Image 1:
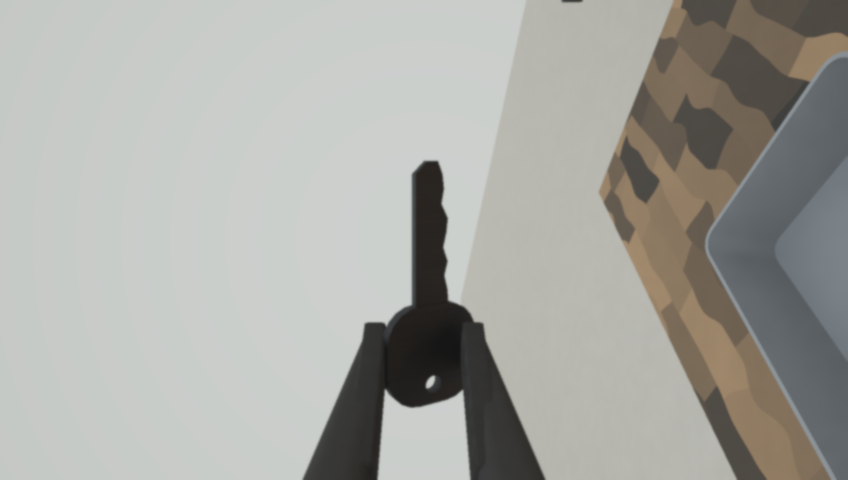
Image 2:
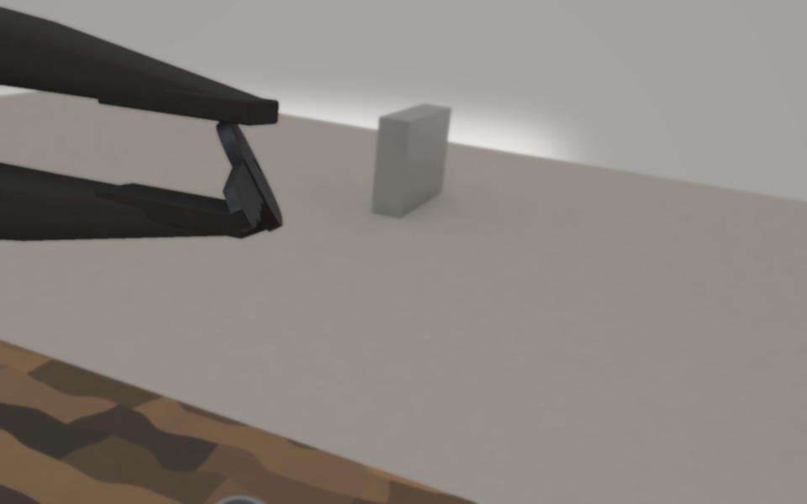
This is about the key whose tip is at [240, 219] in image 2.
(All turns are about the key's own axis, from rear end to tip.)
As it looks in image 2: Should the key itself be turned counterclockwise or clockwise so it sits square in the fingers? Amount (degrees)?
clockwise, 30°

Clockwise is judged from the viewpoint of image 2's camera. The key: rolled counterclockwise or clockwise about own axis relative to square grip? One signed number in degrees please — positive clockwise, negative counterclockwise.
-30

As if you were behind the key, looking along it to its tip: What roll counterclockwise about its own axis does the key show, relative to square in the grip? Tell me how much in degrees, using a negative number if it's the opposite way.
-30

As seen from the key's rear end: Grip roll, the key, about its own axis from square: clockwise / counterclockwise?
clockwise

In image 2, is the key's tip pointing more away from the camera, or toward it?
toward
